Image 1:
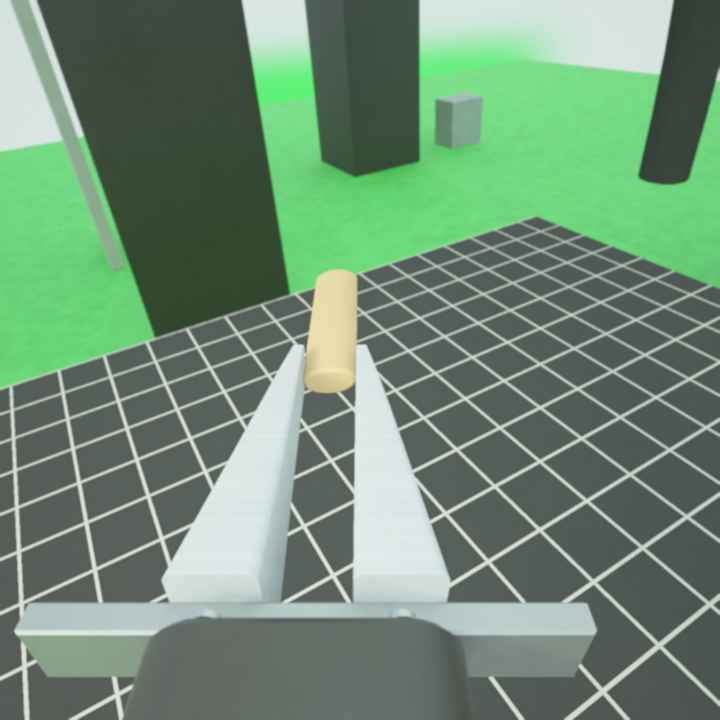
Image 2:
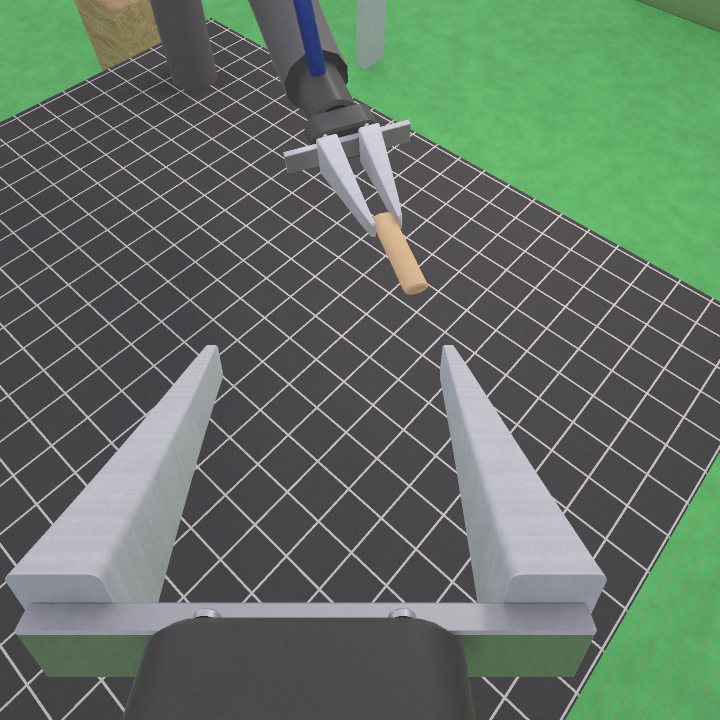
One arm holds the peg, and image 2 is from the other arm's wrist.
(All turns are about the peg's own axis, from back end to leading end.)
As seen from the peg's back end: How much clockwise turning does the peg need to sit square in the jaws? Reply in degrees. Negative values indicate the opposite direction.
6
